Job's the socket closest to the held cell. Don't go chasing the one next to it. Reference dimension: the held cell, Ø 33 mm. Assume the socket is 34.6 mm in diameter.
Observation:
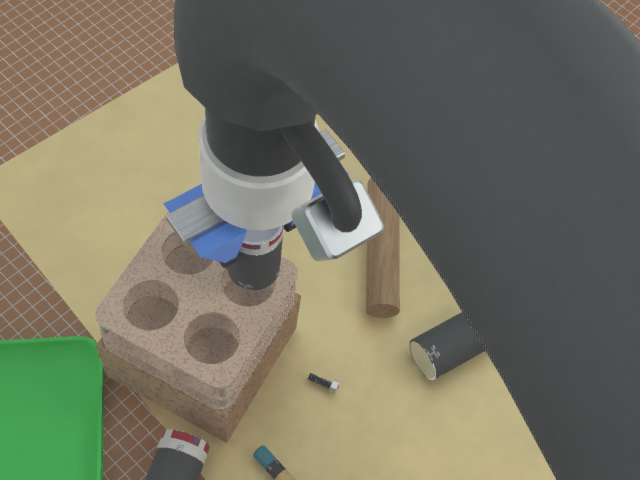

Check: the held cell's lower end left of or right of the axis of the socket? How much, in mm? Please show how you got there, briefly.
Tip at (253, 266), socket at (248, 281)
Gap along the axis ≈ 16.7 mm
Pushed straight in, it lands at (253, 278)
Its miss has a component of 4.7 px right
Scale that way ≈ 1.57 px/mm
Offset = 4.7 / 1.57 = 3.0 mm
Answer: 3.0 mm right

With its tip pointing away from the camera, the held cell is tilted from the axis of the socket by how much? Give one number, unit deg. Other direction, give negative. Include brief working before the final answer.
Tip at (253, 266)
30 mm back along its center line: (254, 244)
If it were straight, that would be at (254, 243)
The difference has a component of 0.6 px towards the camera
At about 1.47 px/mm, that's 0.6 / 1.47 = 0.4 mm
Its back end leans asin(0.4 / 30) = 1° that way, so its tip points away from the camera
Answer: 1

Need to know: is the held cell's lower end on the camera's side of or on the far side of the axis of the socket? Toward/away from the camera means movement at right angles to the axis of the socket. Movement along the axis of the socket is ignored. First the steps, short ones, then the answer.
Tip at (253, 266), socket at (248, 281)
Gap along the axis ≈ 16.7 mm
Pushed straight in, it lands at (253, 278)
Its miss has a component of 3.5 px away from the camera
Scale that way ≈ 1.4 px/mm
Offset = 3.5 / 1.4 = 2.5 mm
Answer: Far side

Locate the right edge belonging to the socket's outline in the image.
(275, 282)

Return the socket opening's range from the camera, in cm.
58.9 cm

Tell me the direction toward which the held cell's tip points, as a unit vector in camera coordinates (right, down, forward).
[-0.08, 0.47, 0.88]

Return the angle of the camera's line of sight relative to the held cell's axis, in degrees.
26

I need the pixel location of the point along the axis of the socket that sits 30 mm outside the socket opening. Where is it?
(249, 260)

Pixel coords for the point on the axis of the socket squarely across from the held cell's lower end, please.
(248, 270)

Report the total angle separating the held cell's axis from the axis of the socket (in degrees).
1
